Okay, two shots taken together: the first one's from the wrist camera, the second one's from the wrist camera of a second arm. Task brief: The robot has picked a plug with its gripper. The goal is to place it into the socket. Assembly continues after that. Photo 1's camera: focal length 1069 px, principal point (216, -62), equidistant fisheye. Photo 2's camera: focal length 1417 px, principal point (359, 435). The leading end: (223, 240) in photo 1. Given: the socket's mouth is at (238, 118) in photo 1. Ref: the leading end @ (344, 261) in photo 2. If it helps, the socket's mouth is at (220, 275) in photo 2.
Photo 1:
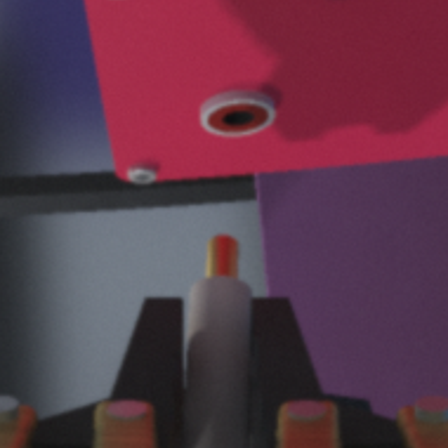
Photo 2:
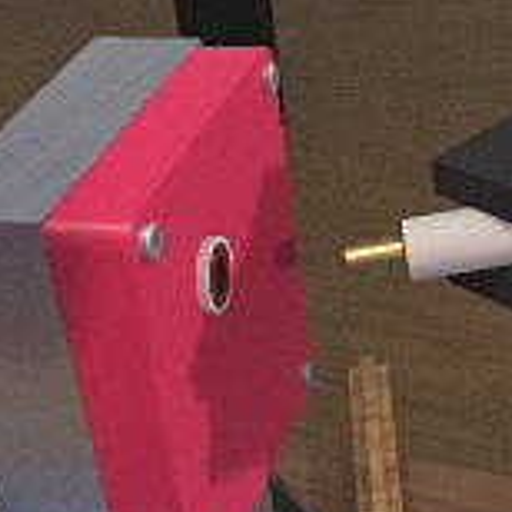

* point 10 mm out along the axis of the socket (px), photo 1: (243, 166)
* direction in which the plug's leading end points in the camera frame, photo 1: [0.04, -0.62, 0.78]
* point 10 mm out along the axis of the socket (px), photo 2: (274, 278)
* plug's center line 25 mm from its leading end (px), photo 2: (489, 236)
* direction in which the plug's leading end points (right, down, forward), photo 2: [-0.98, 0.16, 0.12]
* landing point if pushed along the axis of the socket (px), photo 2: (213, 256)
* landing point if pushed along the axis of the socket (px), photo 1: (212, 124)
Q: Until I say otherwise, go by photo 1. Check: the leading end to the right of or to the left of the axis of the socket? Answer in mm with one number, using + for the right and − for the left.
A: -4.8
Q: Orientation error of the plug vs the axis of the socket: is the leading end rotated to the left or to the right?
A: right
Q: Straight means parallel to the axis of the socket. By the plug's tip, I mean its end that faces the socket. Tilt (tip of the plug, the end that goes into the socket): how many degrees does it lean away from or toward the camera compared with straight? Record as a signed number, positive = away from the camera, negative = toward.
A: 14°
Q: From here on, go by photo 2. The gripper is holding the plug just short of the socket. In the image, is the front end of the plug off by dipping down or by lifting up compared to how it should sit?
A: down
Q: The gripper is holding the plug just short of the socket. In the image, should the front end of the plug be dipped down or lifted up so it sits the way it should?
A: up
